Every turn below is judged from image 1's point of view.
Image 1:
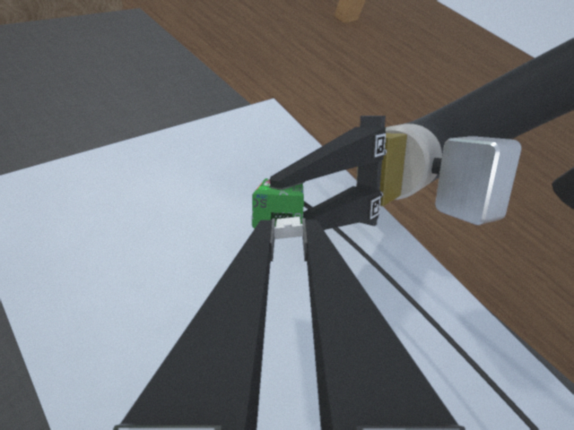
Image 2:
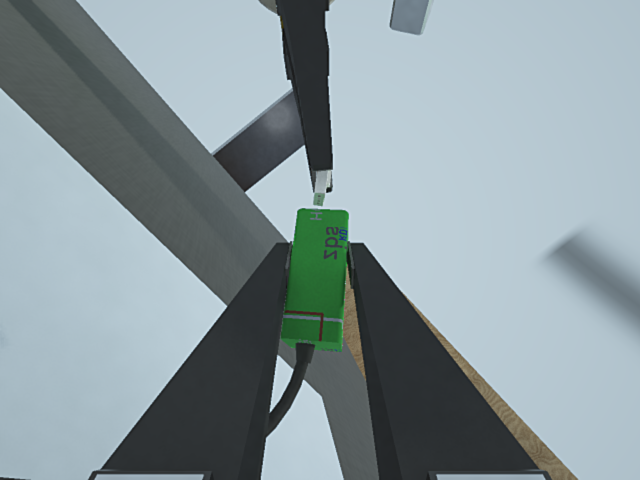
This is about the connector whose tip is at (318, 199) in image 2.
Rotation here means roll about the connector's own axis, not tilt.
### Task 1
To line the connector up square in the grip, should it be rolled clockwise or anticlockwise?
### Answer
Clockwise
